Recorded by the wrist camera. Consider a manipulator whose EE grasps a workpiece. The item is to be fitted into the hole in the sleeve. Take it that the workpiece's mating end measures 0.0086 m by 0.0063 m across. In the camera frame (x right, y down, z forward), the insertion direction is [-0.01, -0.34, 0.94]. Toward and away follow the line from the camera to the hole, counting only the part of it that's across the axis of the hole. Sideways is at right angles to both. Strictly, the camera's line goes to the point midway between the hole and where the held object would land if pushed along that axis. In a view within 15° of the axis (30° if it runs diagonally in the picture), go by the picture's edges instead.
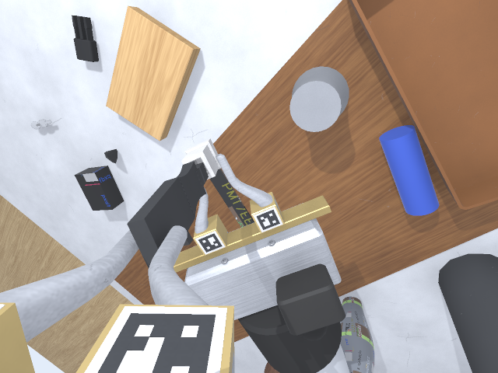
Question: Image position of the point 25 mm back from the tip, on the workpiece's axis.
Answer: [191, 184]
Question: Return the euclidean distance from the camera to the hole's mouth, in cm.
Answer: 15.6 cm
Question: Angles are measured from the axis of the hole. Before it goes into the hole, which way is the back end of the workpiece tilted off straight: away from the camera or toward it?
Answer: The back end is tilted 2° toward the camera.
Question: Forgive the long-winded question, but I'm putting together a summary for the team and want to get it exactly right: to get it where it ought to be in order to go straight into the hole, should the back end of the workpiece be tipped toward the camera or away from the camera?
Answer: Away
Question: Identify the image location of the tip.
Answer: [200, 171]
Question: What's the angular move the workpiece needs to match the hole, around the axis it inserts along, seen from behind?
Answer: 7 degrees counterclockwise
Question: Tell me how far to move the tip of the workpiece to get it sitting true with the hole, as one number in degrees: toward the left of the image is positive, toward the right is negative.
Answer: 2°
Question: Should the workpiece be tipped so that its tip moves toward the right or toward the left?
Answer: Its tip should move toward the left.
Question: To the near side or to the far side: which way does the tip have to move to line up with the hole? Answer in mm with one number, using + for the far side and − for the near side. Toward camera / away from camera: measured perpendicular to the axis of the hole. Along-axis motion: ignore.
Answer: -0.5
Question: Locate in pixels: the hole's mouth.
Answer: [198, 168]
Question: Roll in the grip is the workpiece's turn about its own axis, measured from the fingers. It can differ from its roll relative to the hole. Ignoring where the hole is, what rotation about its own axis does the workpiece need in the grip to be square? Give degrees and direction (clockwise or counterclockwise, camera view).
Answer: 18° clockwise
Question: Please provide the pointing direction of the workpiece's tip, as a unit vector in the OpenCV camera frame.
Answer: [0.01, -0.30, 0.95]
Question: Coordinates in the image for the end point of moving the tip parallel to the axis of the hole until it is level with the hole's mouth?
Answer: [200, 170]
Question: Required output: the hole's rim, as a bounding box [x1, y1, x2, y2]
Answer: [188, 158, 208, 179]
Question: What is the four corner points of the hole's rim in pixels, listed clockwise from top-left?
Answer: [188, 163], [200, 158], [208, 173], [196, 179]
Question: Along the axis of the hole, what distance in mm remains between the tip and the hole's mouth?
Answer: 0.4 mm
